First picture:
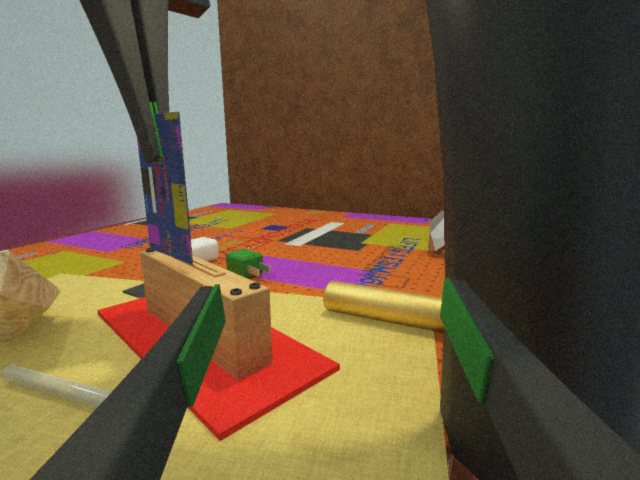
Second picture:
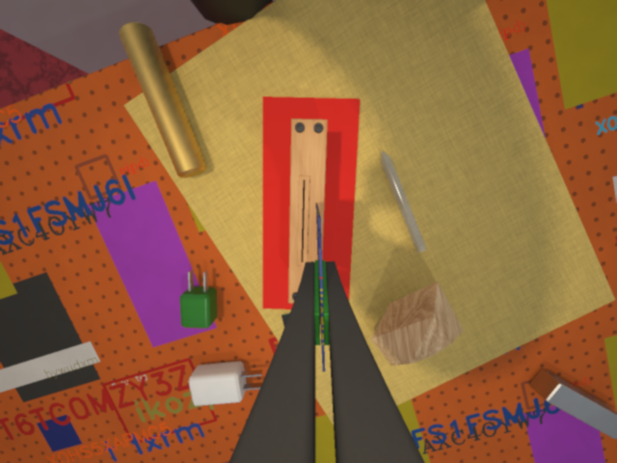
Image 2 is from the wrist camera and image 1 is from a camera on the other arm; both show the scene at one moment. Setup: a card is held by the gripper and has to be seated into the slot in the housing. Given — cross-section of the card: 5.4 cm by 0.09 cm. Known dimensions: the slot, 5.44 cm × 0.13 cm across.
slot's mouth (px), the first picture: [195, 262]
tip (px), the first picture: [170, 256]
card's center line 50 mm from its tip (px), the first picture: [161, 176]
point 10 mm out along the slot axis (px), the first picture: [194, 246]
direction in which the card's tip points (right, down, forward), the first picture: [0.01, 0.97, 0.25]
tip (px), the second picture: [317, 244]
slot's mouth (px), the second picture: [303, 222]
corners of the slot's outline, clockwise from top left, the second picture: [303, 181], [305, 181], [303, 260], [301, 260]
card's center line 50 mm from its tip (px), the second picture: [319, 266]
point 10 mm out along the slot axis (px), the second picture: [302, 224]
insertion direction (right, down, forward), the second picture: [0.02, -0.16, 0.99]
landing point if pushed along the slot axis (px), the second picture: [317, 243]
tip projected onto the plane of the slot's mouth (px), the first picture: [170, 261]
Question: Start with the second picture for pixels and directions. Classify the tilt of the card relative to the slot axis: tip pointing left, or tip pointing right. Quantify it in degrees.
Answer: 0°
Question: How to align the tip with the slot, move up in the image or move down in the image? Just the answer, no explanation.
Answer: up
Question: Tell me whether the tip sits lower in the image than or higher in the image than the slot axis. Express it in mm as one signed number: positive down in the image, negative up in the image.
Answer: +14
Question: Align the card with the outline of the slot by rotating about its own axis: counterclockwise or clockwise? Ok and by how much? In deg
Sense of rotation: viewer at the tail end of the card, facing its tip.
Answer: clockwise, 4°
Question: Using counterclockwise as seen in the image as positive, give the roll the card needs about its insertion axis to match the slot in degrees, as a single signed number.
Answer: -4
